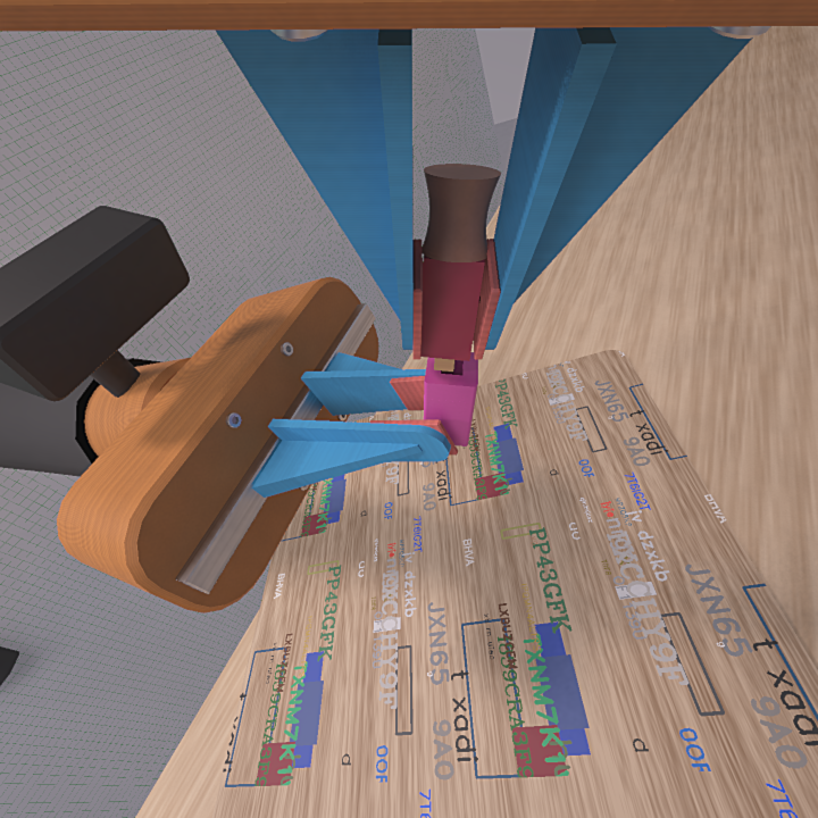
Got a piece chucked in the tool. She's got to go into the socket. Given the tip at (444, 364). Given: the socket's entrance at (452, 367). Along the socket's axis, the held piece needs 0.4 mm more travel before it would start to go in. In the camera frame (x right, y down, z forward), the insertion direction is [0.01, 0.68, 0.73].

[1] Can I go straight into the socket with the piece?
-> No. Shift the piece 2.1 mm right. Then slide it straight in.
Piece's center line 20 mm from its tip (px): (450, 296)
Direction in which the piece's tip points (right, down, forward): [-0.01, 0.68, 0.73]
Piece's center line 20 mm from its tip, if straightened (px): (449, 296)
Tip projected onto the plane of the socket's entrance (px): (444, 366)
